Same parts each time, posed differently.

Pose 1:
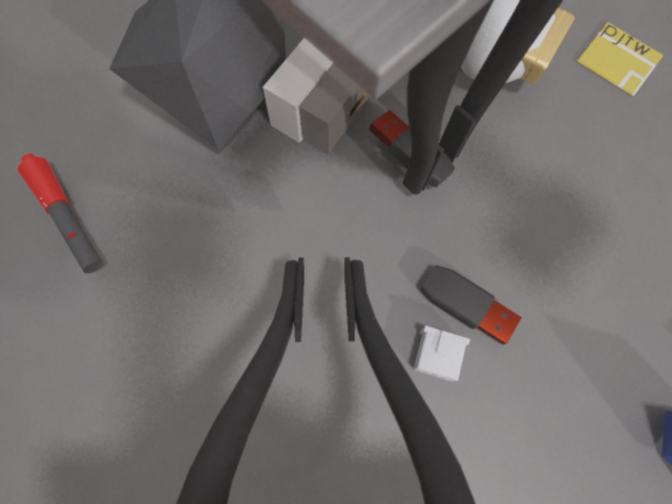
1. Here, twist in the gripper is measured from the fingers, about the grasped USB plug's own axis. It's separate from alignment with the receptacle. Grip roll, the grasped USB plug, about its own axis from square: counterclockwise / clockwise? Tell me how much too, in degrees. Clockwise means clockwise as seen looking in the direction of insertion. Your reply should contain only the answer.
Clockwise, 14°

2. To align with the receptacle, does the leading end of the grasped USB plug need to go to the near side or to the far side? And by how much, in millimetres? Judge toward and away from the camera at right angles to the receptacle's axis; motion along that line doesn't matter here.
Near side, 1.6 mm

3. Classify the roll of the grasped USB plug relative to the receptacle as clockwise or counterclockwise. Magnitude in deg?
Clockwise, 14°

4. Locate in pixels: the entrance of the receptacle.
(357, 103)

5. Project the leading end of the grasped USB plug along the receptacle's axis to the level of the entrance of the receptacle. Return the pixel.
(357, 106)

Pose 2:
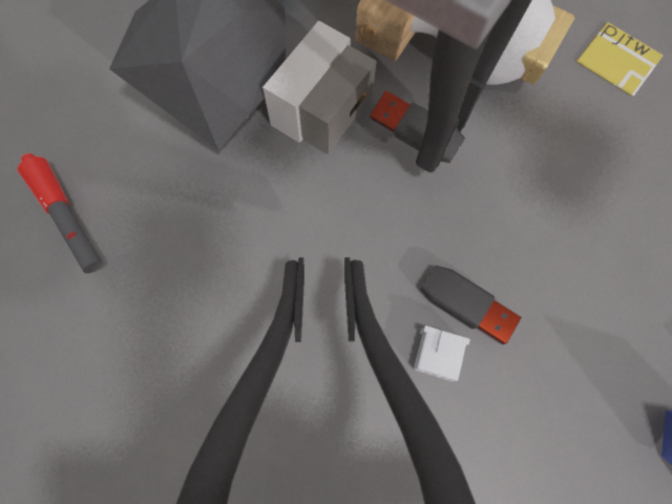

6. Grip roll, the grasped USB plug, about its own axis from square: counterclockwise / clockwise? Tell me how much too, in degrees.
Counterclockwise, 16°

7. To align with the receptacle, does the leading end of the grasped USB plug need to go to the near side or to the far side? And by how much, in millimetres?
Far side, 2.7 mm

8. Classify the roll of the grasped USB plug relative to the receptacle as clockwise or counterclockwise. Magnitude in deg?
Counterclockwise, 16°

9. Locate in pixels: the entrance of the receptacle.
(357, 103)

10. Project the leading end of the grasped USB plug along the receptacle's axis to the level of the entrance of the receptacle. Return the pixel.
(360, 94)

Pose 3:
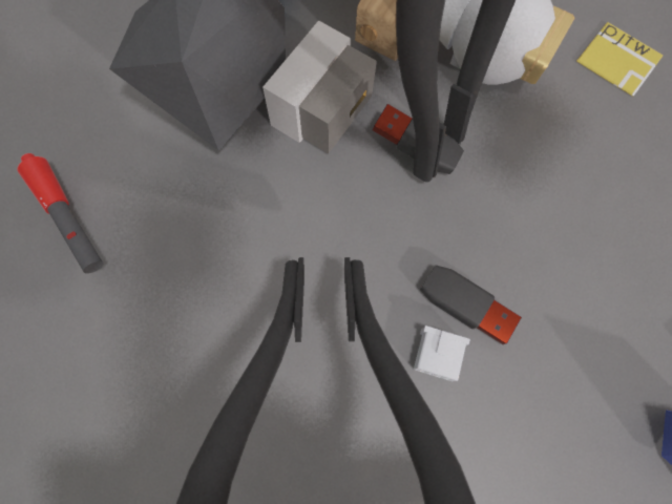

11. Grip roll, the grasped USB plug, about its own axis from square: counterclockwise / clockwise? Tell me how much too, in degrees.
Clockwise, 1°

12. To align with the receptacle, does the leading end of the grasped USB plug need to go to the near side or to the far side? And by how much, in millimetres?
Near side, 0.1 mm

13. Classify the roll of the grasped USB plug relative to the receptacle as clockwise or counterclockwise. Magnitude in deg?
Clockwise, 2°

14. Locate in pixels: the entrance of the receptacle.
(357, 103)

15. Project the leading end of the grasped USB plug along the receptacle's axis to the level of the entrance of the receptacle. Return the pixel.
(357, 104)

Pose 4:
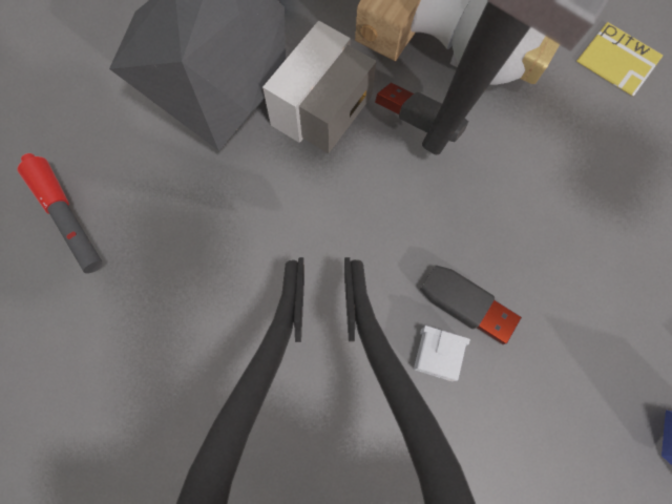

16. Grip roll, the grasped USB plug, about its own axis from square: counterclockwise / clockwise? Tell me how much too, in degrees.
Clockwise, 23°

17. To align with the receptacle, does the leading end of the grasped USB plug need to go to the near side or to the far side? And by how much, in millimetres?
Near side, 4.8 mm

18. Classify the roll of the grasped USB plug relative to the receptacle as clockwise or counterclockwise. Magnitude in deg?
Clockwise, 23°

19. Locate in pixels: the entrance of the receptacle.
(357, 103)

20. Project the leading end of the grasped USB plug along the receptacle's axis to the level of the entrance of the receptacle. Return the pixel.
(371, 85)

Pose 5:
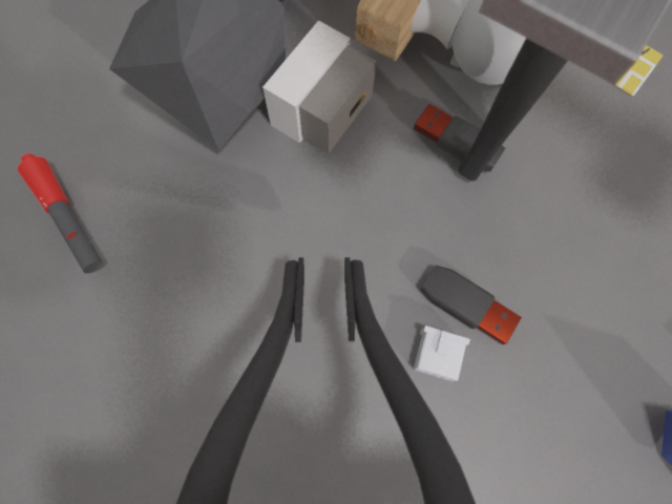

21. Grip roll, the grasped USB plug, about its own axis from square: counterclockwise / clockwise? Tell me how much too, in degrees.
0°

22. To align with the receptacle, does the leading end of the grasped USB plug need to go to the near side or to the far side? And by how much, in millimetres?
Near side, 11.4 mm

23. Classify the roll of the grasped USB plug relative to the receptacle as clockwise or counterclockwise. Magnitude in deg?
Clockwise, 1°

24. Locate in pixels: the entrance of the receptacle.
(357, 103)

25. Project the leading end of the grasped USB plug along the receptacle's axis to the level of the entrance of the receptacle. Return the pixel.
(373, 89)

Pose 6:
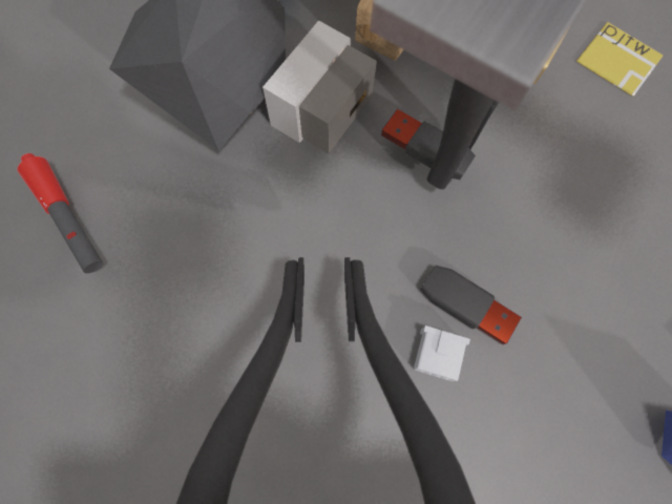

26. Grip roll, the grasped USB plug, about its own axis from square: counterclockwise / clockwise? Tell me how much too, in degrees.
0°

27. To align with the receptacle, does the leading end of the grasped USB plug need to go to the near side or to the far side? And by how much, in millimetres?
0.0 mm

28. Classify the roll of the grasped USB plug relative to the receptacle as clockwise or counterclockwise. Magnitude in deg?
0°

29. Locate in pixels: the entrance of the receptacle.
(357, 103)

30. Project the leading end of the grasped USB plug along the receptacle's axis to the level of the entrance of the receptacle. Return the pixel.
(357, 103)

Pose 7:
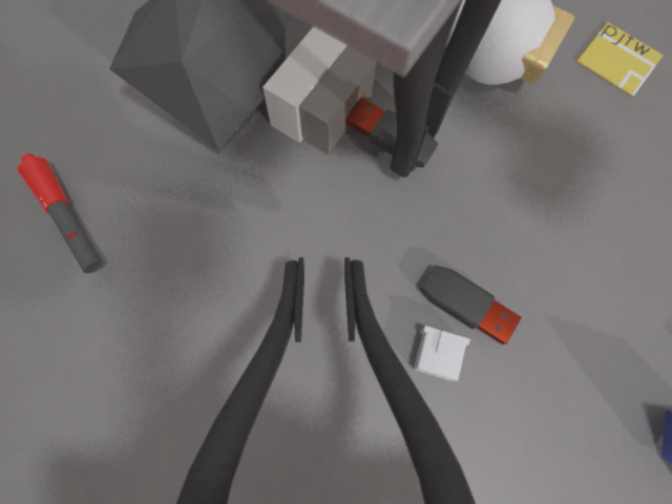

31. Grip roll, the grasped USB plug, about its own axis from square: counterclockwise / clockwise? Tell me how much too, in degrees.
0°

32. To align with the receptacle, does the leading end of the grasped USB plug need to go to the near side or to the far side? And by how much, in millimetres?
Far side, 2.1 mm

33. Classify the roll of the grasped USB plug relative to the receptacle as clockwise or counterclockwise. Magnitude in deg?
0°

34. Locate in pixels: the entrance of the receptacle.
(357, 103)

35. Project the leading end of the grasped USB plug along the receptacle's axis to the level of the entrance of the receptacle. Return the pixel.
(352, 110)
